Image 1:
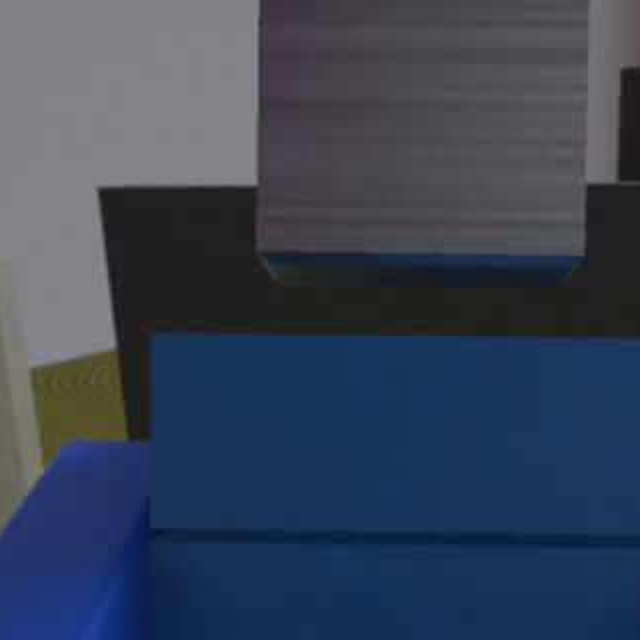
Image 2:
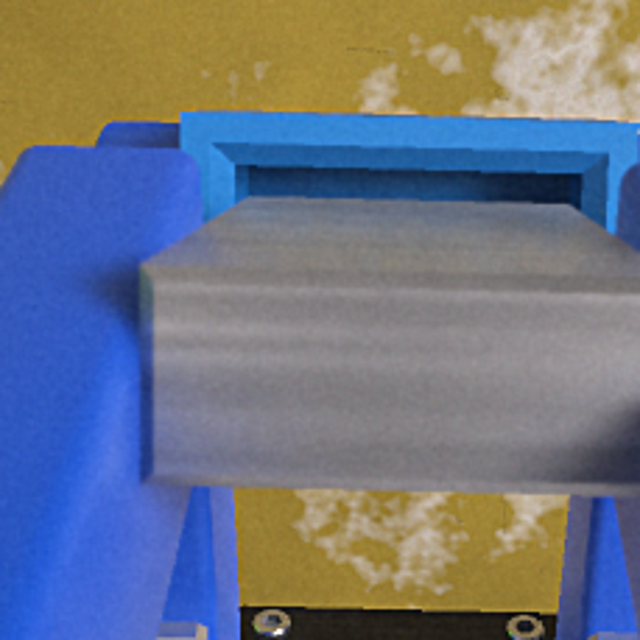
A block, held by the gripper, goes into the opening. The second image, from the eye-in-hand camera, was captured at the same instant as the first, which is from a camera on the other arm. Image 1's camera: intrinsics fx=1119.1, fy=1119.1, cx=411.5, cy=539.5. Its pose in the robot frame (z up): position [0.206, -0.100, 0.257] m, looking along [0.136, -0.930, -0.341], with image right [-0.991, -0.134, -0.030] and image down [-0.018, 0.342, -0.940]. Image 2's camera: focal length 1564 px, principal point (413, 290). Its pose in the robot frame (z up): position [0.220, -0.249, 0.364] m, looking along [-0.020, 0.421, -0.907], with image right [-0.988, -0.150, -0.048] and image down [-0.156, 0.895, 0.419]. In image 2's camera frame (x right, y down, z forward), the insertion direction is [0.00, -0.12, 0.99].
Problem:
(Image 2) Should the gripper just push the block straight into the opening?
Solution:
Yes. It's lined up and straight, so guide it straight in.
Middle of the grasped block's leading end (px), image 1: (419, 276)
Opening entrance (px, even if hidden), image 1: (418, 356)
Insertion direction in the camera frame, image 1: [-0.01, 1.00, 0.04]
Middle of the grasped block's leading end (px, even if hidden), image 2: (407, 265)
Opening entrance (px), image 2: (406, 258)
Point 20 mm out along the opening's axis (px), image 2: (405, 286)
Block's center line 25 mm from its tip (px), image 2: (406, 306)
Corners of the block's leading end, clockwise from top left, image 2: (259, 205), (557, 212), (553, 325), (258, 318)
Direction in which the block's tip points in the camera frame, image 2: [0.00, -0.12, 0.99]
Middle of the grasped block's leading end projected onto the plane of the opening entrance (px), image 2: (407, 257)
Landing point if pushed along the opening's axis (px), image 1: (418, 357)
